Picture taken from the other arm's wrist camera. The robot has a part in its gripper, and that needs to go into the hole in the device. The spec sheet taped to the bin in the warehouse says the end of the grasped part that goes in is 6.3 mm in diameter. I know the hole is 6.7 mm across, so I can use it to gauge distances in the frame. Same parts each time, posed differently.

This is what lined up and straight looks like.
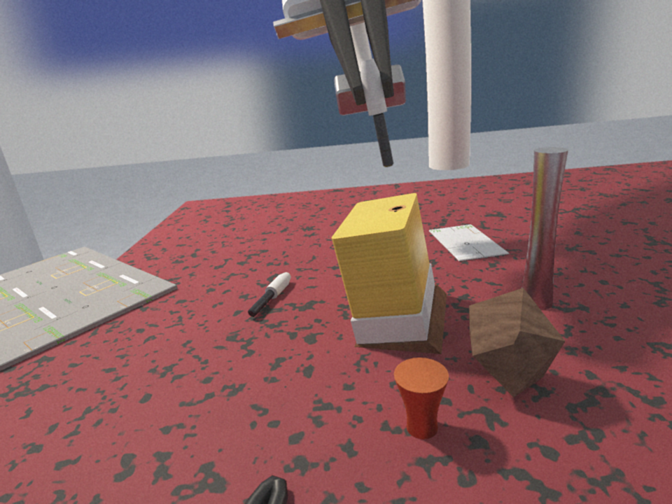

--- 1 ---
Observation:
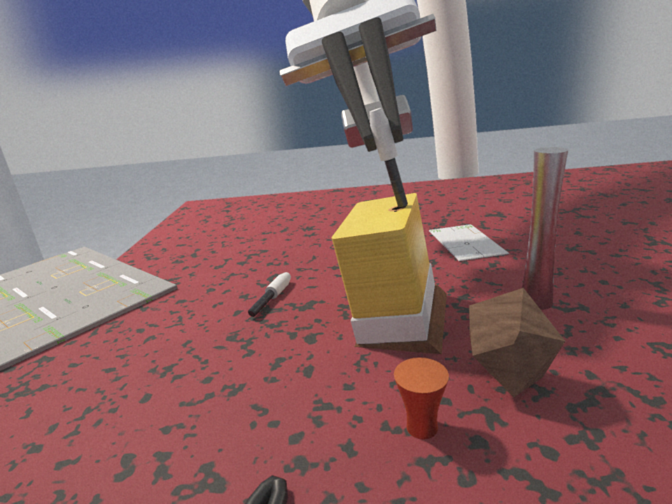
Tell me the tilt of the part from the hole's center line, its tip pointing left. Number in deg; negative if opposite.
-5
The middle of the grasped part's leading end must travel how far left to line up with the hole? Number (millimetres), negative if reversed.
+4
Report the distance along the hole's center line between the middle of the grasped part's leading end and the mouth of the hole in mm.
0 mm

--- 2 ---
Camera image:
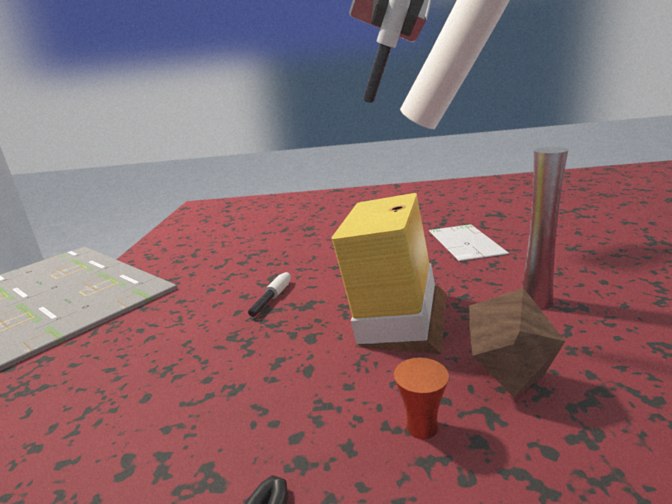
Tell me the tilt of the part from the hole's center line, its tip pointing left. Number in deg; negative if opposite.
+30
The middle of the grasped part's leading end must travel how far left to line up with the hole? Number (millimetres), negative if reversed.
-4
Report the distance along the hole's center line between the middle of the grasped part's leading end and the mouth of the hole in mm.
63 mm

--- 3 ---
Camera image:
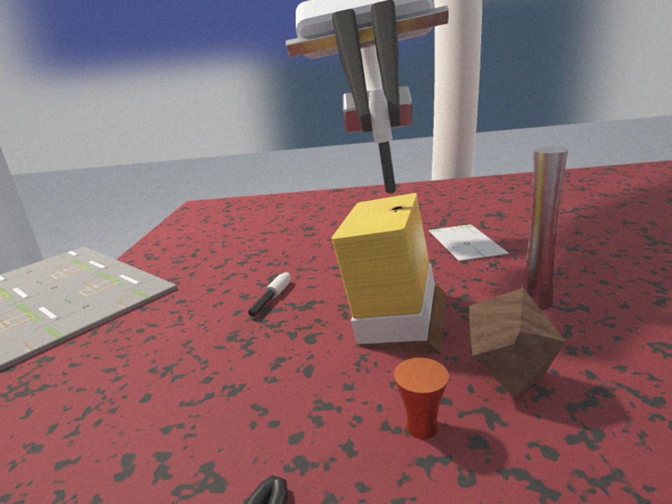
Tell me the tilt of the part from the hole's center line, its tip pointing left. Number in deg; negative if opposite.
+3
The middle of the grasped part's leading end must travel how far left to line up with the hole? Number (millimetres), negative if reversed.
-2
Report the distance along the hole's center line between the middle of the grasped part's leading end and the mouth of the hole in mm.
10 mm
